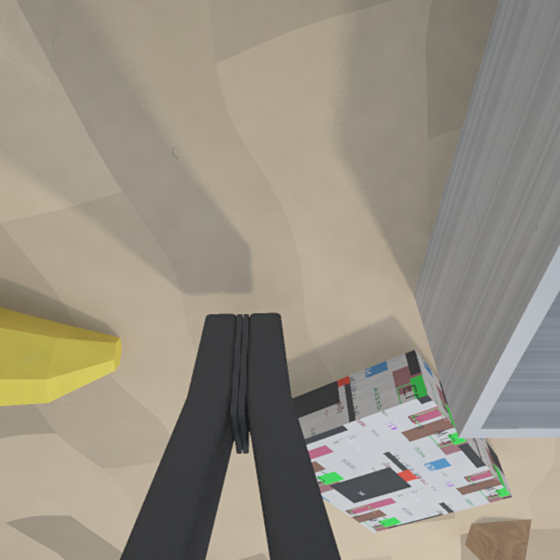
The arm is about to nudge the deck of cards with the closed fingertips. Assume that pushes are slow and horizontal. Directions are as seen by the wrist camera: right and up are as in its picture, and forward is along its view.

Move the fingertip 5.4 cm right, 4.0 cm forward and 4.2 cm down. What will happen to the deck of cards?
It slides, and turns clockwise by about 15° (seen from above).

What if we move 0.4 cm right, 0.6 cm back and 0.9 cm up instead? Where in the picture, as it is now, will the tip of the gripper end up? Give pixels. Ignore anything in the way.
(256, 305)
